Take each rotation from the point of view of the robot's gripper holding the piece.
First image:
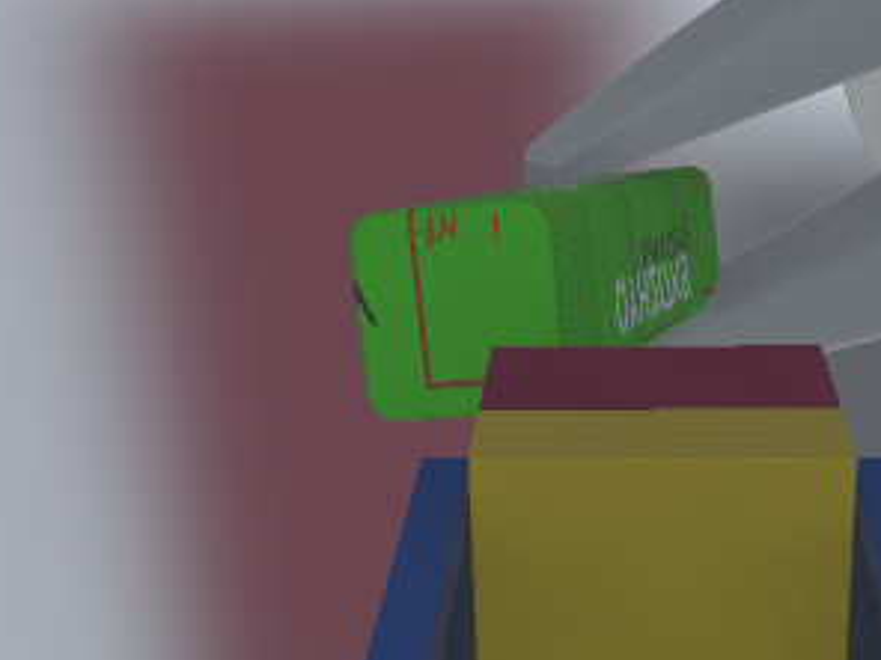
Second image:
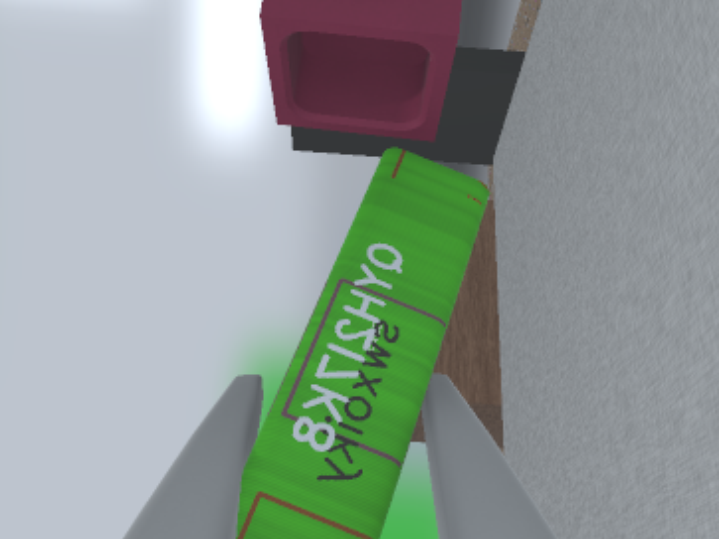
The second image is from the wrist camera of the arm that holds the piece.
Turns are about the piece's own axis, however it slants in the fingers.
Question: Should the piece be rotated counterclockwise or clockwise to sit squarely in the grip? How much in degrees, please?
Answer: Counterclockwise, 12°
